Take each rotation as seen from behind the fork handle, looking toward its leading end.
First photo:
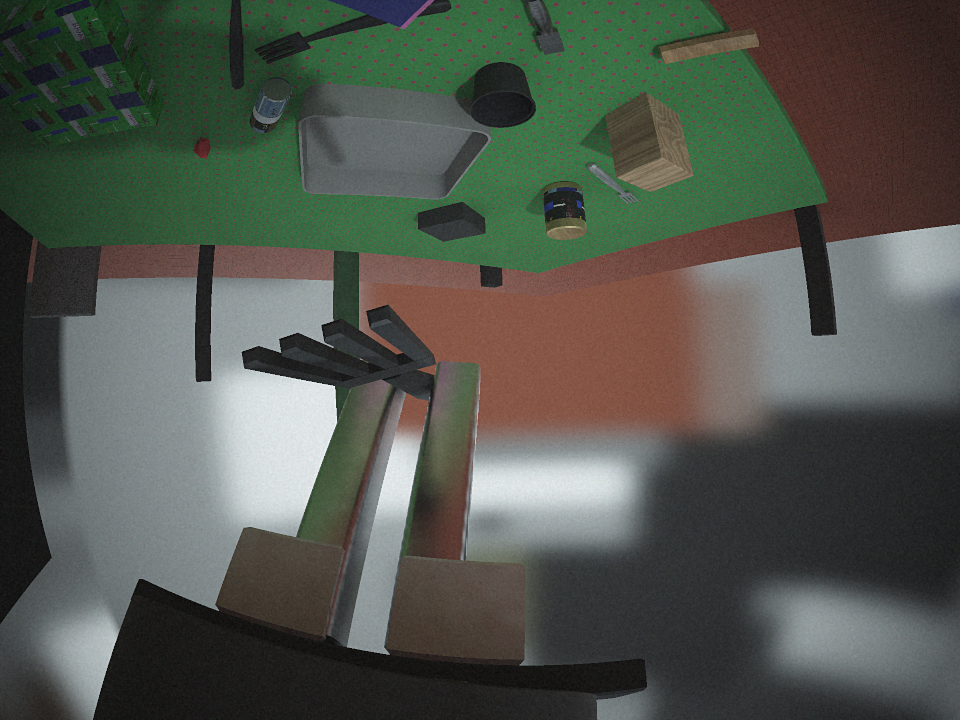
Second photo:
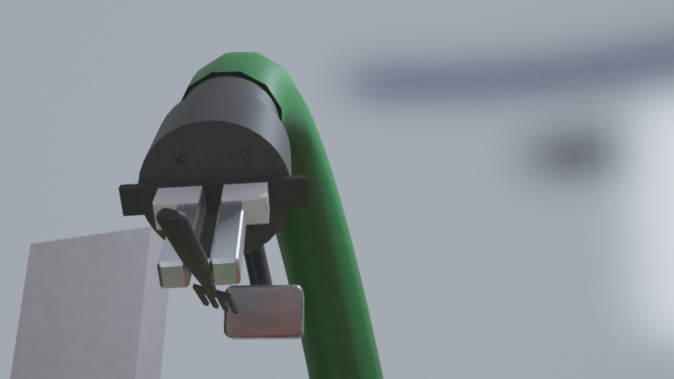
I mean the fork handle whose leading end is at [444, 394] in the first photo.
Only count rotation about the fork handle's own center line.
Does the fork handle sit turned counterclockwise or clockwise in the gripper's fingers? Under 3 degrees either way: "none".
counterclockwise

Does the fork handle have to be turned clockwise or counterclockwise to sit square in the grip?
clockwise
